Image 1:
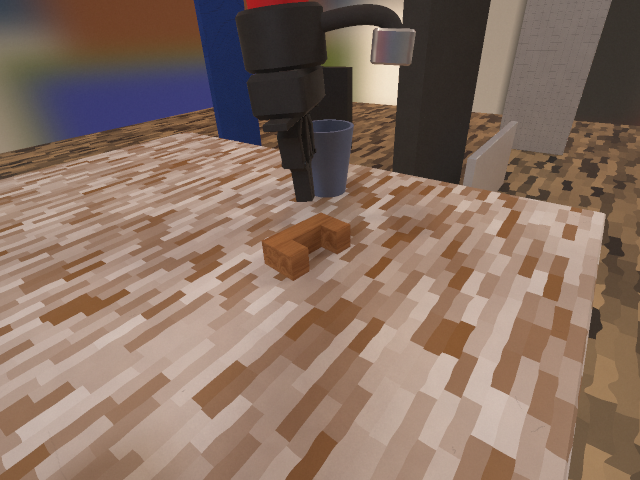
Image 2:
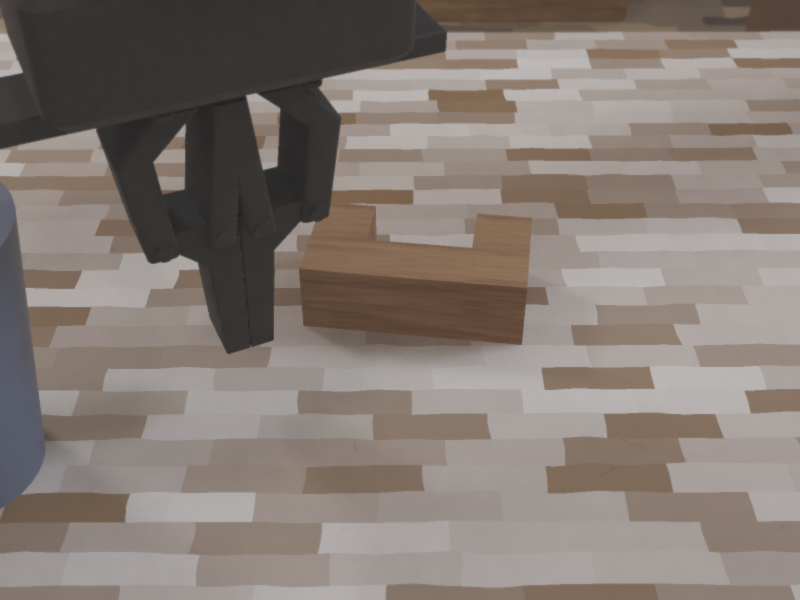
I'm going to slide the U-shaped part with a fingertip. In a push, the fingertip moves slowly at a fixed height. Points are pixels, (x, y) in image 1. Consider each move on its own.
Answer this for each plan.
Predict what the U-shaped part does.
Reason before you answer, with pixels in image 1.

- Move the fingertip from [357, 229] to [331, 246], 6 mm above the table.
Center of mass: [305, 242]
Looking along the push, its line passes 15 mm left of the center of mass.
Pushing on the left turns it clockwise.
Answer: It slides, and turns clockwise by about 15° (seen from above).

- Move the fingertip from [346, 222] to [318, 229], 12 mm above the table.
Center of mass: [305, 242]
Looking along the push, its line passes 16 mm right of the center of mass.
Pushing on the right turns it counterclockwise.
Answer: It slides, and turns counterclockwise by about 15° (seen from above).

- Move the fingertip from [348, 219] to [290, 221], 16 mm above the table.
Center of mass: [305, 242]
Looking along the push, its line passes 32 mm right of the center of mass.
Pushing on the right turns it counterclockwise.
Answer: It slides, and turns counterclockwise by about 40° (seen from above).

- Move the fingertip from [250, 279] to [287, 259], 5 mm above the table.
Center of mass: [305, 242]
The line of the push goes through the center of mass.
That leaves almost no lever to turn it.
Answer: It slides along with almost no turn.

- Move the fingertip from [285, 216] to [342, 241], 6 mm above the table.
Center of mass: [305, 242]
Looking along the push, its line passes 29 mm left of the center of mass.
Pushing on the left turns it clockwise.
Answer: It slides, and turns clockwise by about 45° (seen from above).
